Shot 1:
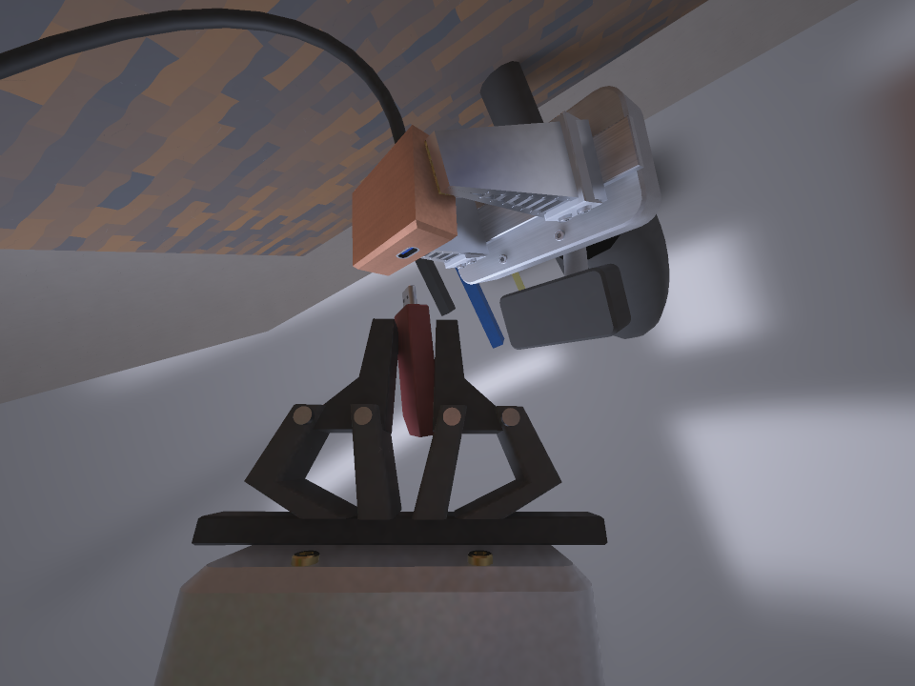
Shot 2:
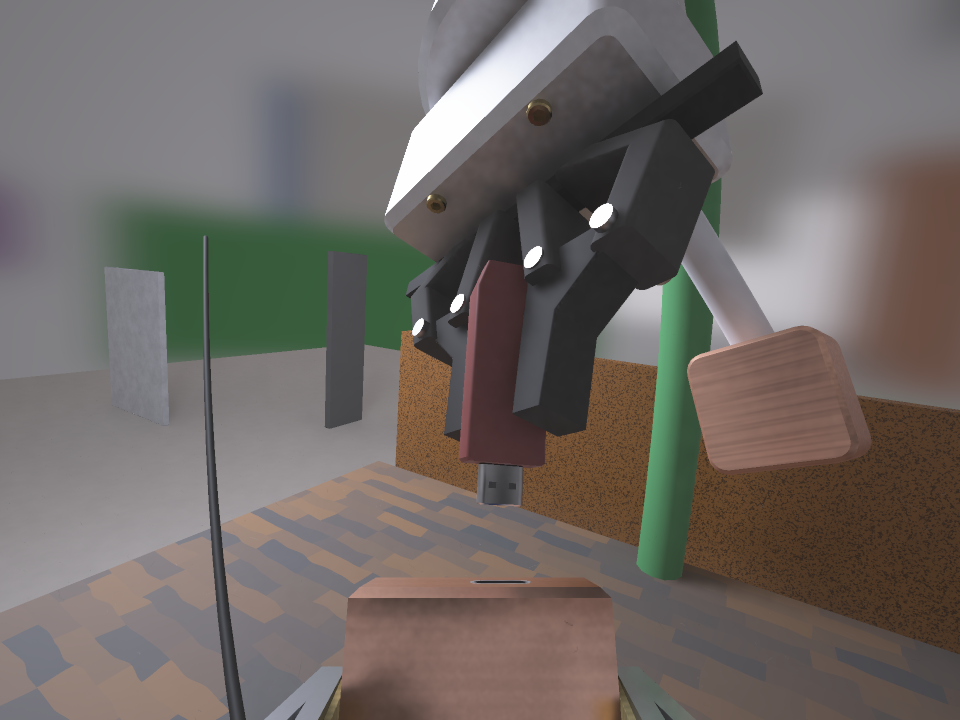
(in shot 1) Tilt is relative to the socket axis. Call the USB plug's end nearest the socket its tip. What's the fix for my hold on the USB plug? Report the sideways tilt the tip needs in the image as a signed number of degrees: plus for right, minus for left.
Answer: 3°
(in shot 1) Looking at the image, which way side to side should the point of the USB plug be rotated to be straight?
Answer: Right
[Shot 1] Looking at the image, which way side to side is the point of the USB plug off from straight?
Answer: Left
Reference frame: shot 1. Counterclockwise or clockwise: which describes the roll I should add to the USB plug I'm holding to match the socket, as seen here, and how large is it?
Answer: Clockwise, 15°.
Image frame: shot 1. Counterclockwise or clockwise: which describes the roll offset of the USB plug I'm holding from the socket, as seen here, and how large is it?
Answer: Counterclockwise, 15°.
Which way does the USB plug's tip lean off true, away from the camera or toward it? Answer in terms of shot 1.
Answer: Away
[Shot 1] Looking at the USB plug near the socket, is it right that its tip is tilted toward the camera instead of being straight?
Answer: No
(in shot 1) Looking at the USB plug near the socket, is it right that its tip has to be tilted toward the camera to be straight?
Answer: Yes
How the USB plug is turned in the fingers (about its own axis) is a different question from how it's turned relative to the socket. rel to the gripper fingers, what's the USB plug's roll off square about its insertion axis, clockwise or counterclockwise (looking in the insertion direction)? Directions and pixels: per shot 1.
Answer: clockwise
